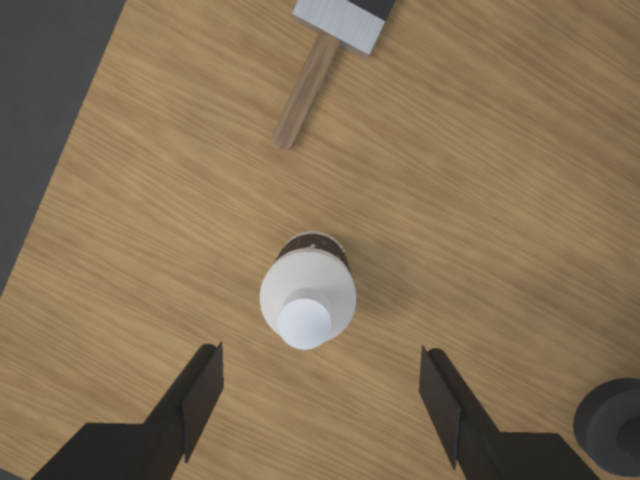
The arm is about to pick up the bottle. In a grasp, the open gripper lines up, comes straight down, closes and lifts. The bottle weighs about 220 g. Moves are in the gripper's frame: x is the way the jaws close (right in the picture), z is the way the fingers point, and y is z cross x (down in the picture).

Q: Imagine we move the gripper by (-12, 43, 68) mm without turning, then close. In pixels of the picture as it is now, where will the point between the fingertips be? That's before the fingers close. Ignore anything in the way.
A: (301, 372)

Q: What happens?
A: The fingers miss it, and close on air.

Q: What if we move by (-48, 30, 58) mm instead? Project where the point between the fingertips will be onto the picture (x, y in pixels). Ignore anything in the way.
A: (235, 359)

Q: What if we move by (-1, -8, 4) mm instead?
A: (318, 342)

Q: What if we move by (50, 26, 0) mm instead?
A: (446, 430)

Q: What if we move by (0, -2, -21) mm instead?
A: (320, 395)

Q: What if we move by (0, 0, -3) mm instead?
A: (321, 371)

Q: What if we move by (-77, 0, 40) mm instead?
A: (165, 321)

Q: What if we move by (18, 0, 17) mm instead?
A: (364, 346)

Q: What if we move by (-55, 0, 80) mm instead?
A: (232, 296)
